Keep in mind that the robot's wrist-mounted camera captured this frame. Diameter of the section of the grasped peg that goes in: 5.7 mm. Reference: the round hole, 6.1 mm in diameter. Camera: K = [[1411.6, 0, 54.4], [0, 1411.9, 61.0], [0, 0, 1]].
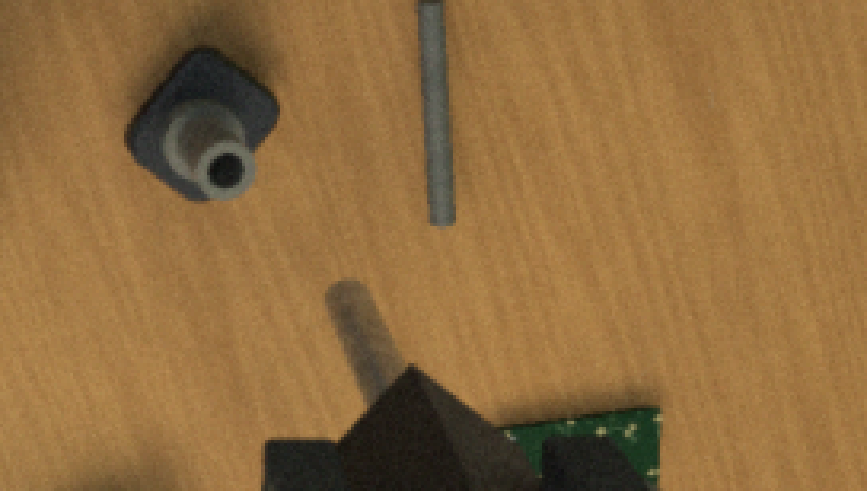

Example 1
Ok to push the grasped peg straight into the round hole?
Not yet. Swing the grasped peg's rear end 8 degrees right, pivoting on its tip. Move the grasped peg 4 mm down in the image. Then push it straight in.
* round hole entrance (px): [226, 171]
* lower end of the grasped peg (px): [347, 300]
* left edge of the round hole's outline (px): [207, 172]
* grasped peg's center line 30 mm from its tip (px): [405, 428]
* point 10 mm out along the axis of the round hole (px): [242, 192]
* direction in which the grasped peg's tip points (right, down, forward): [0.01, -0.26, 0.97]
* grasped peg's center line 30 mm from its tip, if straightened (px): [447, 425]
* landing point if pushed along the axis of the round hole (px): [226, 150]
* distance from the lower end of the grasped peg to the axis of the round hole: 4 mm
